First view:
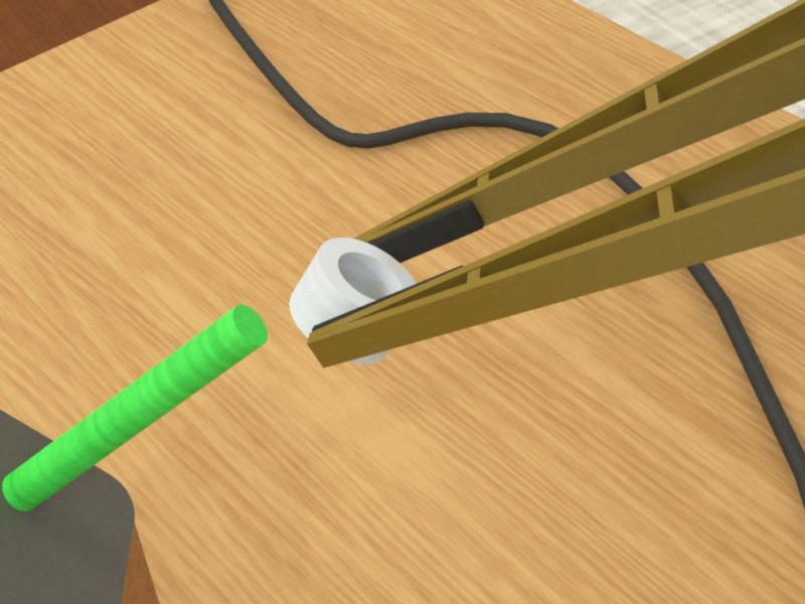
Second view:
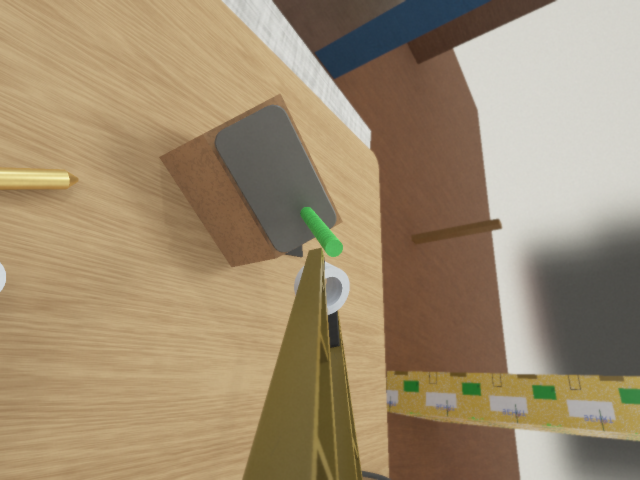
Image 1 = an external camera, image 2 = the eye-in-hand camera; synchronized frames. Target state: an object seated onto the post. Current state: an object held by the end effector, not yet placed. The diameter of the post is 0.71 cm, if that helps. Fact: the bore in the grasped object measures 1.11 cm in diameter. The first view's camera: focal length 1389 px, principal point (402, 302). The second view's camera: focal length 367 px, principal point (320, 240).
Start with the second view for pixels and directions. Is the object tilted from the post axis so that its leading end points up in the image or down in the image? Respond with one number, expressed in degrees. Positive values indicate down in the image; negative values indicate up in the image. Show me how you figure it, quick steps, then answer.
Leading end at (314, 282)
10 mm back along its center line: (328, 291)
If it were straight, that would be at (320, 294)
The difference has a component of 1.2 px up in the image
At about 2.56 px/mm, that's 1.2 / 2.56 = 0.5 mm
Its rear end leans asin(0.5 / 10) = 3° that way, so its leading end points down in the image
Final answer: 3

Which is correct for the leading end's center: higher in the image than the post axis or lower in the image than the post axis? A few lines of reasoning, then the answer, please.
Leading end at (314, 282), post at (334, 248)
Gap along the axis ≈ 5.9 mm
Pushed straight on, it lands at (311, 276)
Its miss has a component of 25.9 px down in the image
Scale that way ≈ 2.38 px/mm
Offset = 25.9 / 2.38 = 10.9 mm
Final answer: lower

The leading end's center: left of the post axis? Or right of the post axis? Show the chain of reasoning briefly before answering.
Leading end at (314, 282), post at (334, 248)
Gap along the axis ≈ 5.9 mm
Pushed straight on, it lands at (311, 276)
Its miss has a component of 22.9 px left
Scale that way ≈ 2.5 px/mm
Offset = 22.9 / 2.5 = 9.2 mm
Final answer: left

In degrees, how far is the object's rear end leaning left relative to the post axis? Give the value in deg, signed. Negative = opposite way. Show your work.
Leading end at (314, 282)
10 mm back along its center line: (328, 291)
If it were straight, that would be at (320, 294)
The difference has a component of 9.1 px right
At about 2.76 px/mm, that's 9.1 / 2.76 = 3.3 mm
Its rear end leans asin(3.3 / 10) = 19° that way, so its leading end points left
Final answer: -19
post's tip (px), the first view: (250, 325)
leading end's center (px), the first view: (339, 324)
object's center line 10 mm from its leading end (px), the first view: (369, 278)
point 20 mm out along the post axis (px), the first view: (344, 256)
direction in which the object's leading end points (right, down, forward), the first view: [-0.47, 0.71, 0.52]
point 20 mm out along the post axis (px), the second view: (349, 267)
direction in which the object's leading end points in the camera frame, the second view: [-0.53, -0.22, 0.82]
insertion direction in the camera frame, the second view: [-0.22, -0.30, 0.93]
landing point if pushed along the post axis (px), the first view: (313, 342)

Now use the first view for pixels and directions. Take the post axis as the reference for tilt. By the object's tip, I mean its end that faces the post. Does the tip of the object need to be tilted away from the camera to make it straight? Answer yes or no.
no

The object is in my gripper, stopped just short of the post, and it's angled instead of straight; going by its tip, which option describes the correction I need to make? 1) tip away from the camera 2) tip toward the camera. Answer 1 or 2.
2
